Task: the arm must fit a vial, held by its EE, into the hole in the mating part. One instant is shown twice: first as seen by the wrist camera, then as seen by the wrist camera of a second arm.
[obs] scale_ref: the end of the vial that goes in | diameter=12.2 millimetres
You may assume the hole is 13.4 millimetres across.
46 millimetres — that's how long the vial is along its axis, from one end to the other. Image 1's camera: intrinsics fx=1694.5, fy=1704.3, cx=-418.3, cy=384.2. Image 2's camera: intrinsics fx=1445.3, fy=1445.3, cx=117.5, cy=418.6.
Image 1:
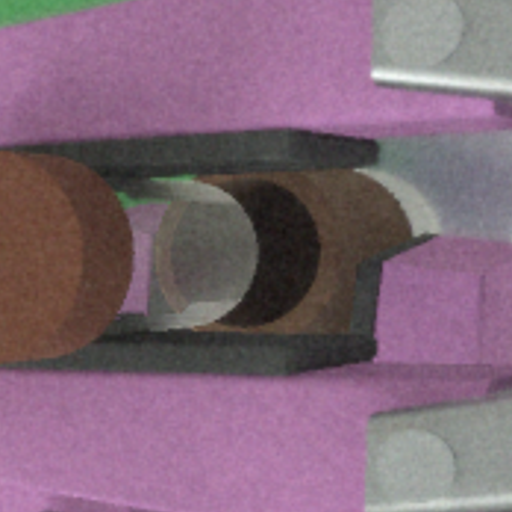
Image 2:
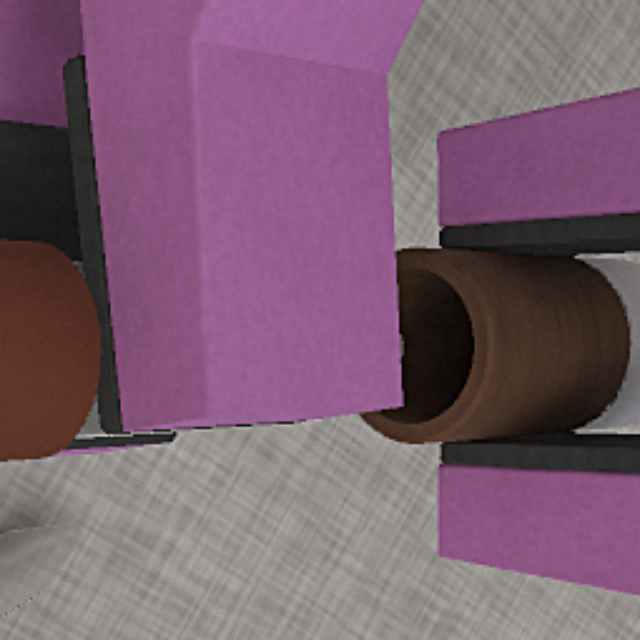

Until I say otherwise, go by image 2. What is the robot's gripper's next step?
It's lined up and straight, so slide it straight in.

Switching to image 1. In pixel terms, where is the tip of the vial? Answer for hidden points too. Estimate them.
(232, 253)

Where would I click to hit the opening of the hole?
(243, 253)

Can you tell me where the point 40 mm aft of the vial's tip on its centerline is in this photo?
(22, 257)

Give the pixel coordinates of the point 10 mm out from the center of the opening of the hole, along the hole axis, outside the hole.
(200, 254)

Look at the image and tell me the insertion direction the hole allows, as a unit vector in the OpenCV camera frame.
[0.66, -0.06, 0.75]

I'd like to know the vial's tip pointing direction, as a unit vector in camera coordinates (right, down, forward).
[0.66, -0.06, 0.75]

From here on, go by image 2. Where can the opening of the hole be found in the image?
(408, 346)

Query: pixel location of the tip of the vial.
(389, 346)

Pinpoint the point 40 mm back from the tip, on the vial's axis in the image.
(5, 351)

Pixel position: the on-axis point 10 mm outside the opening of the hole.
(331, 347)

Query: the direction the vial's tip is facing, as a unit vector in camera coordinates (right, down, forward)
[0.76, -0.04, 0.65]

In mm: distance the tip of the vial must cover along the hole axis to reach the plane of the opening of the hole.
2.6 mm

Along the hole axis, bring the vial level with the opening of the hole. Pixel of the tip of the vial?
(408, 346)

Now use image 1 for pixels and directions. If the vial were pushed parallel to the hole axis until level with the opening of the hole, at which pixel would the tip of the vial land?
(243, 253)
